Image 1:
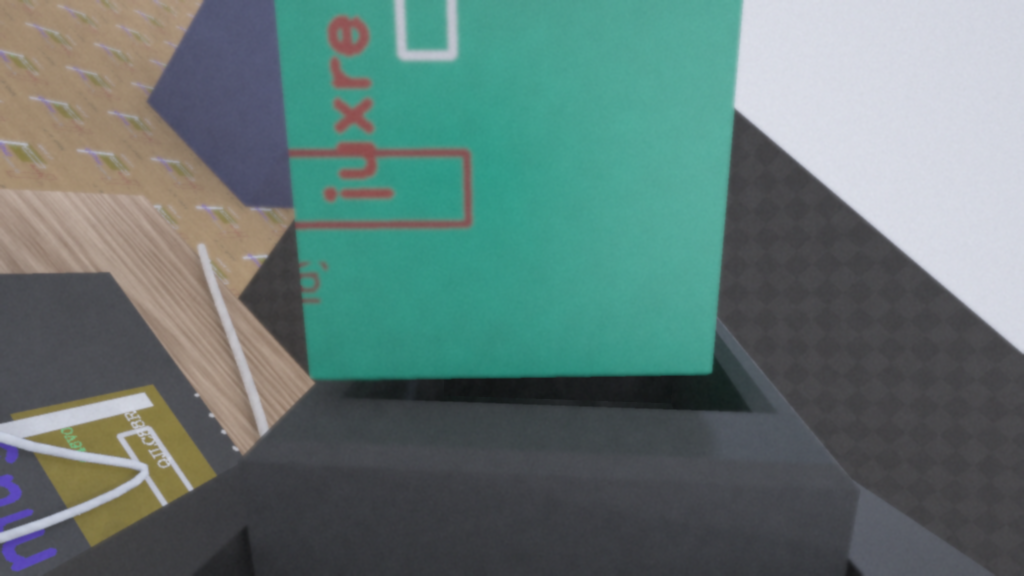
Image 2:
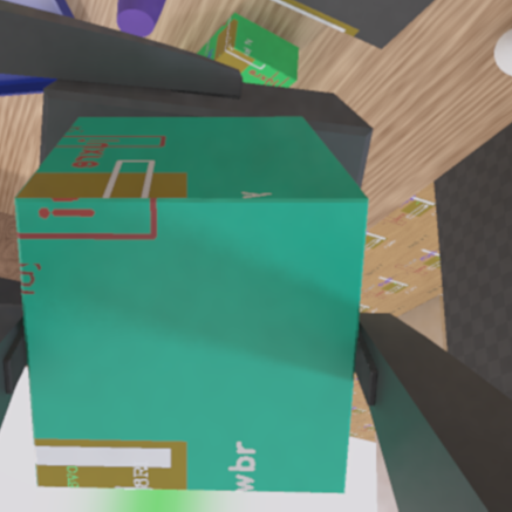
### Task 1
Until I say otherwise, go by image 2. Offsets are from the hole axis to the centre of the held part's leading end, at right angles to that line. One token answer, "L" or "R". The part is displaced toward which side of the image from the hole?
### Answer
L
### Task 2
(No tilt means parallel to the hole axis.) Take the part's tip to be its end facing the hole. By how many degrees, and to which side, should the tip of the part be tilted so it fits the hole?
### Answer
2° to the right
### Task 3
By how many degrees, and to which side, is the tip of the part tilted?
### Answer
2° to the left
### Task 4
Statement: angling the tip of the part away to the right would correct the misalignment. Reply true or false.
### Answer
true
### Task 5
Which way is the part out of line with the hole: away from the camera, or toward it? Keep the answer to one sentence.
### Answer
It is out of line toward the camera.
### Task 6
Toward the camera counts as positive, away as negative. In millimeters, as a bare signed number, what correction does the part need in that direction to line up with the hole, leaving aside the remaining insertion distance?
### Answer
-9
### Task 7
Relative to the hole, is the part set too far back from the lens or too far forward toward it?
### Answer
Too far forward toward the lens, 9 mm.
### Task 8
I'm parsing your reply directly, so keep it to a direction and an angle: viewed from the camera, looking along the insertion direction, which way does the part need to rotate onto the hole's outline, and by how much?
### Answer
clockwise 7°
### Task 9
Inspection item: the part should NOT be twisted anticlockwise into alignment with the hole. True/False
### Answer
True
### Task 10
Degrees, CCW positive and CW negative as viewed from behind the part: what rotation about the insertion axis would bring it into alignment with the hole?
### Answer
-7°
